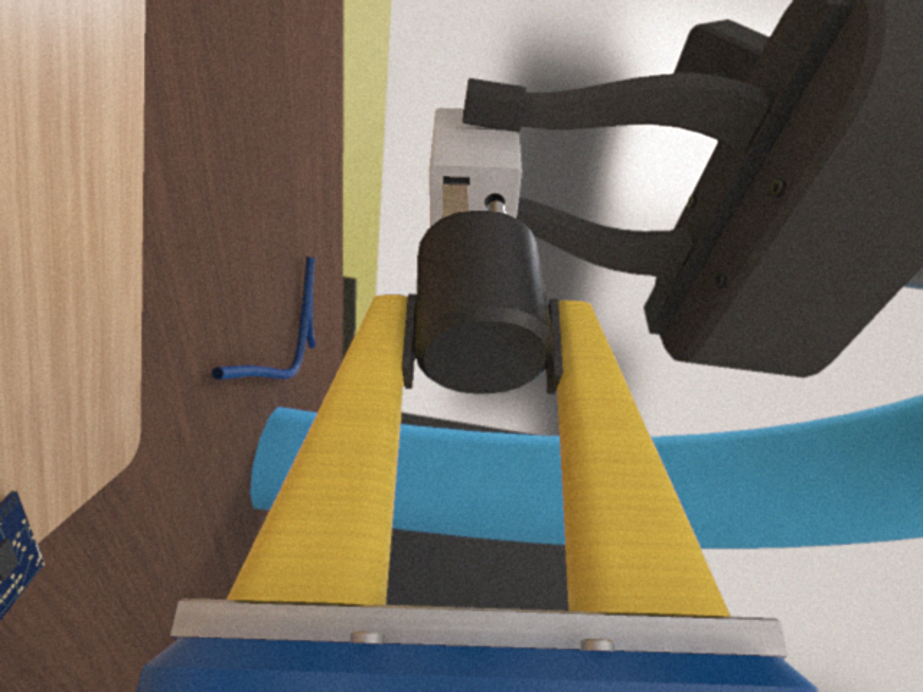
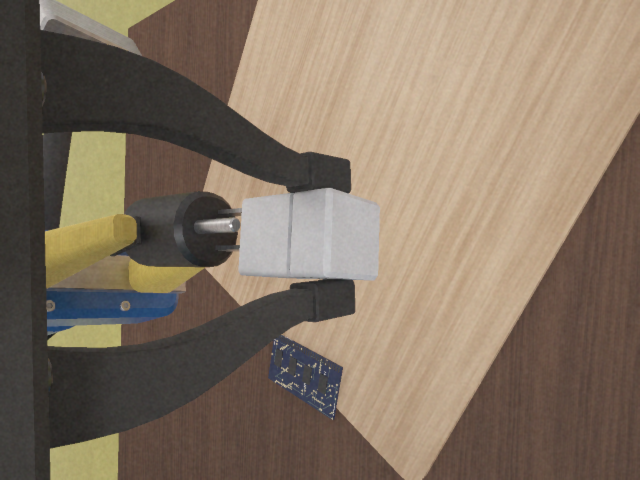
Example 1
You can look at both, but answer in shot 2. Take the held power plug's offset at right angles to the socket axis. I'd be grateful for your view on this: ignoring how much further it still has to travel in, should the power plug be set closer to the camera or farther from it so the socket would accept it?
closer

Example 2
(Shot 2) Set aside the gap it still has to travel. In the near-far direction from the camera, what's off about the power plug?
It's too far from the camera.

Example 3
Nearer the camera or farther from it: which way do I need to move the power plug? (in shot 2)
Nearer the camera.

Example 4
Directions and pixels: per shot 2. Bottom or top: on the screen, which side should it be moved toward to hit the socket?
bottom

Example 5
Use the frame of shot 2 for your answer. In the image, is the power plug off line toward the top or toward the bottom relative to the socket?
Toward the top

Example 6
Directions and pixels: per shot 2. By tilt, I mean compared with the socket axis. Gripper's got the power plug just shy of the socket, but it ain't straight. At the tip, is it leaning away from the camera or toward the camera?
Away
